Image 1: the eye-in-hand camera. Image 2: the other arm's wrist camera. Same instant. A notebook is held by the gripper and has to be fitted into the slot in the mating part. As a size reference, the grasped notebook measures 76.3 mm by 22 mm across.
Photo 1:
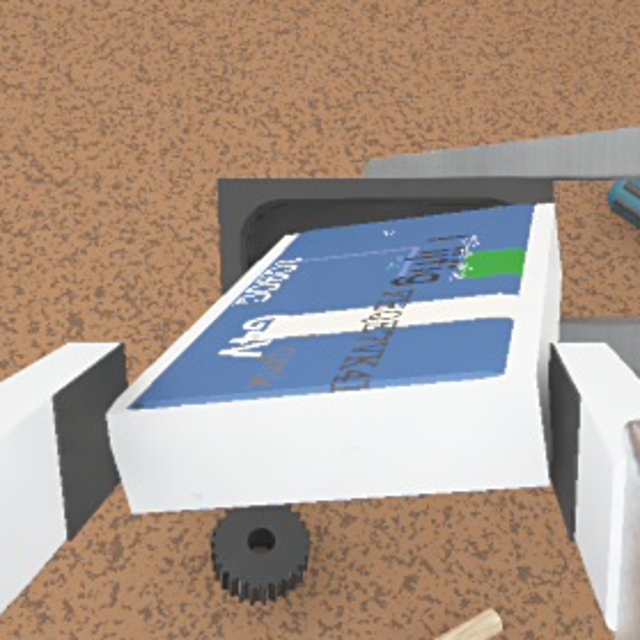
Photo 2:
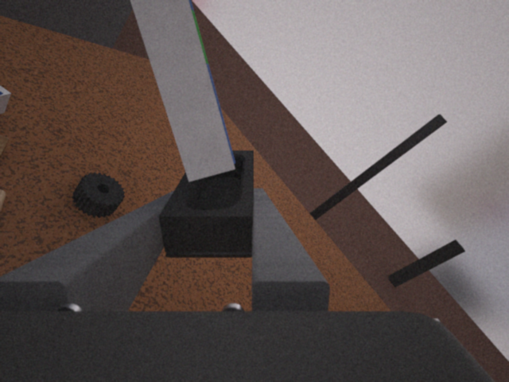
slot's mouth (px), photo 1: [387, 251]
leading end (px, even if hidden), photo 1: [420, 255]
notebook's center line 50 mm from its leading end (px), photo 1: [387, 316]
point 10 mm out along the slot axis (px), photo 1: [387, 252]
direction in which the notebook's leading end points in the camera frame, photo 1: [0.14, -0.40, 0.91]
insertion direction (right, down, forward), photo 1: [-0.04, -0.16, 0.99]
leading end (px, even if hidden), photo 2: [214, 163]
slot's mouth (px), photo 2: [218, 174]
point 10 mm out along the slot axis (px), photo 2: [217, 158]
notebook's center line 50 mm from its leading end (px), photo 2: [186, 68]
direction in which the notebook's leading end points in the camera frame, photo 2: [0.25, 0.94, 0.25]
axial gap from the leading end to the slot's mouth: 10.4 mm
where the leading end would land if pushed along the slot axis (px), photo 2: [215, 180]
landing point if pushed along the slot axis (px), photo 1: [418, 253]

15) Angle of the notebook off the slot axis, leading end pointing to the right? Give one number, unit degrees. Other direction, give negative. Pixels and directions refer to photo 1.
11

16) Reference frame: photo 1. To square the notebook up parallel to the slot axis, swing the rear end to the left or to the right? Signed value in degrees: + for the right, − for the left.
11

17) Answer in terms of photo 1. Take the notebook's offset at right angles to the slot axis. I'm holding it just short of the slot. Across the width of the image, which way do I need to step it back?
To the left.

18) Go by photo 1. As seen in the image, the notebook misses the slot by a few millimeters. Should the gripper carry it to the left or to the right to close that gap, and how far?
To the left, 9.1 mm

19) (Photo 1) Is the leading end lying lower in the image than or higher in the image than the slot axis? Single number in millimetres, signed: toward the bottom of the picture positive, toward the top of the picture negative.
0.6

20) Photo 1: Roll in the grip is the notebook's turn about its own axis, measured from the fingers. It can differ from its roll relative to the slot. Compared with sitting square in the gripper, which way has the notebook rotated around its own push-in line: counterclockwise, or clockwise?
It has rotated counterclockwise, by 9 degrees.

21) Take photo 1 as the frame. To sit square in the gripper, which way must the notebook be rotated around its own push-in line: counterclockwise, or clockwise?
It must be rotated clockwise, by 9 degrees.

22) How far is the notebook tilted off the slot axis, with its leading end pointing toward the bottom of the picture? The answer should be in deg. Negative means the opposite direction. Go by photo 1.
-14

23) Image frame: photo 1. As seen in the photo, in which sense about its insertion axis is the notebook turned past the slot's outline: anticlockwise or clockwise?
anticlockwise

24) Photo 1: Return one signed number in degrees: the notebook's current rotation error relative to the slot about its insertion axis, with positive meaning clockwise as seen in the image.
-8
